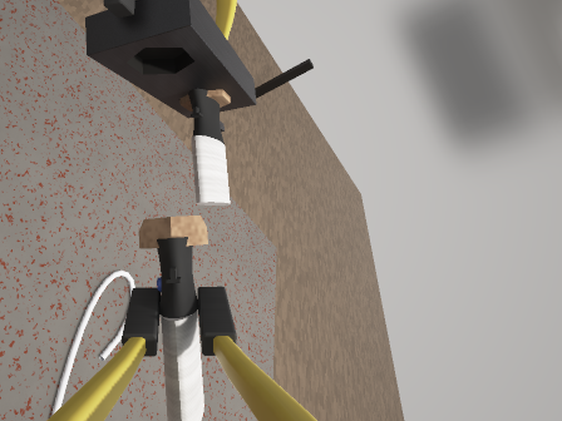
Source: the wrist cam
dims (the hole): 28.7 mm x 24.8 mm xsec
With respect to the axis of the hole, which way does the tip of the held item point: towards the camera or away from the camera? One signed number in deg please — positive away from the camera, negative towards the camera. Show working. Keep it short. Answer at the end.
If it were straight, the held item would be seen about 88° from end-on
It's seen about 87° from end-on
Its back end leans 88 - 87 = 1° towards the camera, so its tip points away from the camera
=> 1
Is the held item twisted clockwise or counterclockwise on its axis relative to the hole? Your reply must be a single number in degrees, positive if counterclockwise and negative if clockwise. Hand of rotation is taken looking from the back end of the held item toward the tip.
-20
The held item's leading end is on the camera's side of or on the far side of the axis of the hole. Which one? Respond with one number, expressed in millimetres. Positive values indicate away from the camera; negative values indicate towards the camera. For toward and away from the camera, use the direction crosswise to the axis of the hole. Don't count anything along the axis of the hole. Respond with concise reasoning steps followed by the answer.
Tip at [173, 218], hole at [161, 61]
Gap along the axis ≈ 64.7 mm
Pushed straight in, it lands at [161, 51]
Its miss has a component of 10.7 px towards the camera
Scale that way ≈ 1.12 px/mm
Offset = 10.7 / 1.12 = 9.6 mm
=> -9.6
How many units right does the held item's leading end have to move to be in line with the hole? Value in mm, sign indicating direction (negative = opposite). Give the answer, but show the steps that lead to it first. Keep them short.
Tip at [173, 218], hole at [161, 61]
Gap along the axis ≈ 64.7 mm
Pushed straight in, it lands at [161, 51]
Its miss has a component of 1.2 px right
Scale that way ≈ 2.5 px/mm
Offset = 1.2 / 2.5 = 0.5 mm
=> -0.5
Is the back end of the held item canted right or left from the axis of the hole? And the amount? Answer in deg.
0°
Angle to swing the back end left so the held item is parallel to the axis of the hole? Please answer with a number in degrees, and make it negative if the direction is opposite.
0
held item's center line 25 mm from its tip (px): [178, 288]
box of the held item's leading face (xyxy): [144, 215, 200, 220]
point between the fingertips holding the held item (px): [178, 296]
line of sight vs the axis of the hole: 65°
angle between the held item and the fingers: 69°
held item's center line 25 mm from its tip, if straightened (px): [178, 288]
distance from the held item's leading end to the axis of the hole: 9.6 mm
